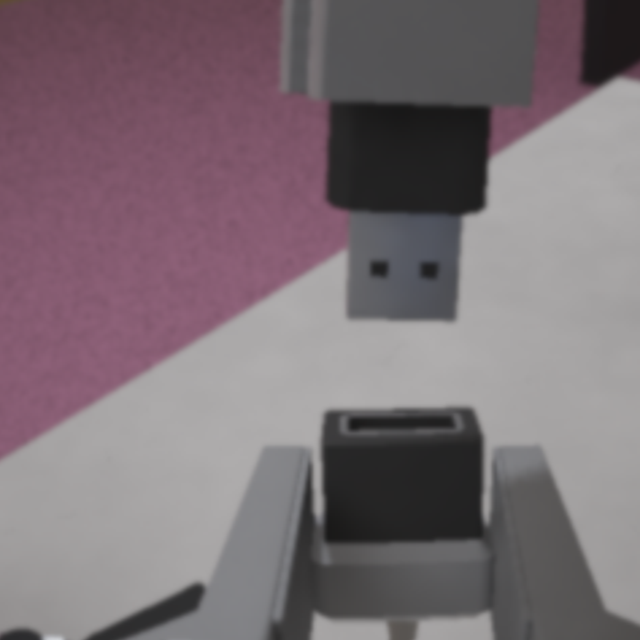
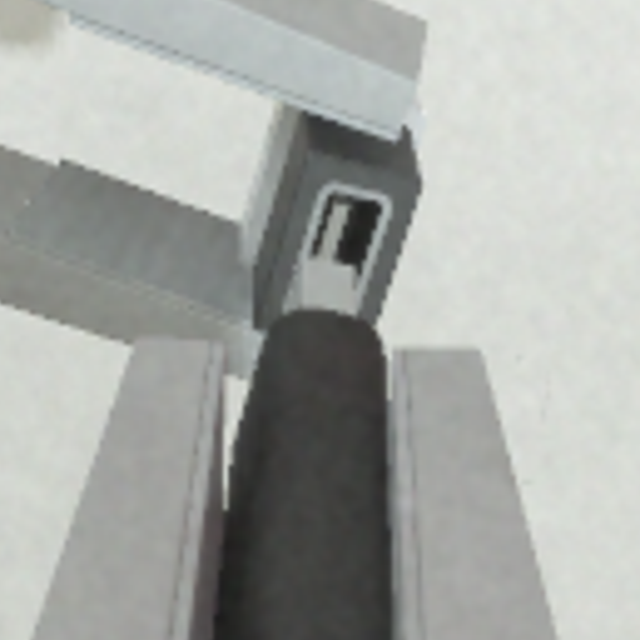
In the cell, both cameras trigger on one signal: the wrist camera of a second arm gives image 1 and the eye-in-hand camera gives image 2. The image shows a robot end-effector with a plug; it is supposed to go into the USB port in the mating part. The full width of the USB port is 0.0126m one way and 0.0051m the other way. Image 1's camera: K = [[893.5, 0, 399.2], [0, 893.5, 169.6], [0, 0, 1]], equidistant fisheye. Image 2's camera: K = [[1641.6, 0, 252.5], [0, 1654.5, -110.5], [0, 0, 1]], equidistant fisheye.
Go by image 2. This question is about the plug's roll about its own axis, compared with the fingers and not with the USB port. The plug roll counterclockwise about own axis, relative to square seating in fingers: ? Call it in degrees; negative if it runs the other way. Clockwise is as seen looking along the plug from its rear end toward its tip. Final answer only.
-13
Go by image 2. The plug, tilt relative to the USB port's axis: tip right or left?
Right
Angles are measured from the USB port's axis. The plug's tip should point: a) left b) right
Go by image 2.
a
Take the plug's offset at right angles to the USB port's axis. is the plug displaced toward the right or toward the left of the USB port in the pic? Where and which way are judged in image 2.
toward the left
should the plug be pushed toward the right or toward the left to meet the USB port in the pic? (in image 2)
toward the right
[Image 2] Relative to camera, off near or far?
Near
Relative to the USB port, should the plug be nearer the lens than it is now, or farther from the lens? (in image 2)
Farther
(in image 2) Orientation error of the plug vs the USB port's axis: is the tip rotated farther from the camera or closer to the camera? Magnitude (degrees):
Closer, 2 degrees
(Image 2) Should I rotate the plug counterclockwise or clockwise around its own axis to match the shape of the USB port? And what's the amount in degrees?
Clockwise, 1 degree
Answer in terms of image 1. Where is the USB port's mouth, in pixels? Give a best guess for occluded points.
(401, 423)
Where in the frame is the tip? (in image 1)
(400, 315)
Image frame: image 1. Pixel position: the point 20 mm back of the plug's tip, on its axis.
(409, 132)
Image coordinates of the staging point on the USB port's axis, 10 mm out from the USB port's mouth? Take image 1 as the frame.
(400, 341)
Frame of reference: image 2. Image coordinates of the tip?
(309, 322)
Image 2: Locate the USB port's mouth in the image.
(337, 258)
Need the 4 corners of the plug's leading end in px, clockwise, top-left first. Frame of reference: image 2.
(301, 253), (355, 265), (317, 388), (264, 376)
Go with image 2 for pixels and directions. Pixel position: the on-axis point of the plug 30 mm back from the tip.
(301, 550)
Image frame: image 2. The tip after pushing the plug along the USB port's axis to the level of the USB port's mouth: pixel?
(306, 250)
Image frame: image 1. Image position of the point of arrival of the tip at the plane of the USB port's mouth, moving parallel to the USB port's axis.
(401, 432)
